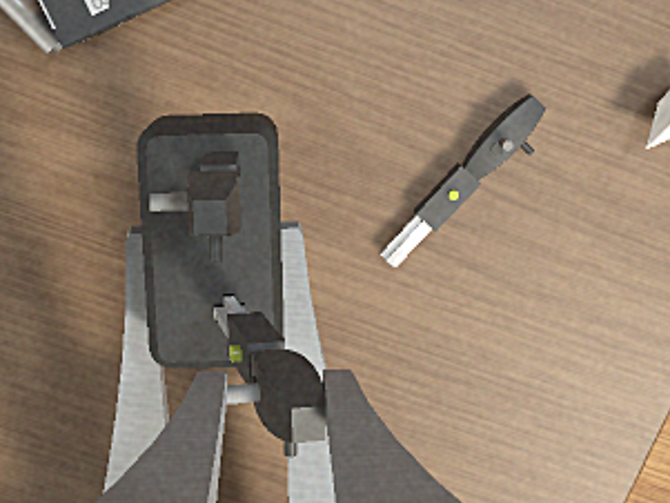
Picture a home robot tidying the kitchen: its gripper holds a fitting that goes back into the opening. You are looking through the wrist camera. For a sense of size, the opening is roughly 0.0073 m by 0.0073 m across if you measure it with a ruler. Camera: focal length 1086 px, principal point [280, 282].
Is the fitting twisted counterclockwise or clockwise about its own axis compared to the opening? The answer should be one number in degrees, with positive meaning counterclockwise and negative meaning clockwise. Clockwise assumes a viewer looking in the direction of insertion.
-1
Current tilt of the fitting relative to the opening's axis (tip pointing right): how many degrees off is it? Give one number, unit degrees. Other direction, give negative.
-13
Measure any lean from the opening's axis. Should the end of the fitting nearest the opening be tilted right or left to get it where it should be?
right
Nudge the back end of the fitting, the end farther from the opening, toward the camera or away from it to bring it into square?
Away from it
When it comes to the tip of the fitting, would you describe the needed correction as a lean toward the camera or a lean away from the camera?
Toward
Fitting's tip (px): [228, 311]
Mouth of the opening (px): [229, 309]
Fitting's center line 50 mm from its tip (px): [279, 382]
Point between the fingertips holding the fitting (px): [274, 379]
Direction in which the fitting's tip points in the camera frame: [-0.23, -0.23, 0.94]
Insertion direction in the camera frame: [-0.01, -0.25, 0.97]
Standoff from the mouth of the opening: 2 mm
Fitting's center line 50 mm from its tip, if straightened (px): [218, 386]
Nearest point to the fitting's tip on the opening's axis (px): [228, 311]
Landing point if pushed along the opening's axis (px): [229, 309]
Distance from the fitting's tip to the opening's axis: 0 mm
